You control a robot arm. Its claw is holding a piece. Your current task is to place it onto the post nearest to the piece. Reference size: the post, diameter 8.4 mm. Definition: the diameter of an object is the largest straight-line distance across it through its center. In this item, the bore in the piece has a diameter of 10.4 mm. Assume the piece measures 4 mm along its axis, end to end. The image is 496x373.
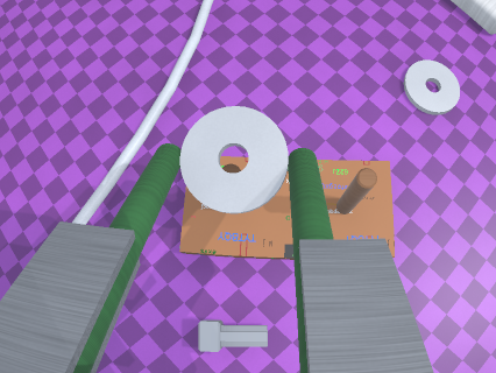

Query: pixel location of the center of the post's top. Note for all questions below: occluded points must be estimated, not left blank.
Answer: (230, 173)
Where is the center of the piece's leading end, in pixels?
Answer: (234, 160)
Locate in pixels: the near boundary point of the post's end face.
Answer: (232, 181)
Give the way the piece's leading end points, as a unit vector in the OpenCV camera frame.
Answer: [0.06, 0.34, 0.94]
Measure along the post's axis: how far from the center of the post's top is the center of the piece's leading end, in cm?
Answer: 1.6 cm
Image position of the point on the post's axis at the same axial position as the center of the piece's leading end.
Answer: (226, 159)
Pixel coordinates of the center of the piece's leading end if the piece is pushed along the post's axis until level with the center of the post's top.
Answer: (237, 174)
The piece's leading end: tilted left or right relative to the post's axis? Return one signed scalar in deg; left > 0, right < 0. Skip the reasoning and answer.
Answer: -5
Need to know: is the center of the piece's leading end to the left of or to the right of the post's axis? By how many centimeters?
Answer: 0.3 cm right
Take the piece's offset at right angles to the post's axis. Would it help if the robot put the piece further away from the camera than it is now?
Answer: Yes
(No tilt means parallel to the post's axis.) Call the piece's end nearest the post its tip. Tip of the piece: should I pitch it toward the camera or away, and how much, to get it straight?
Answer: Toward, 7°
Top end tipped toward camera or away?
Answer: toward
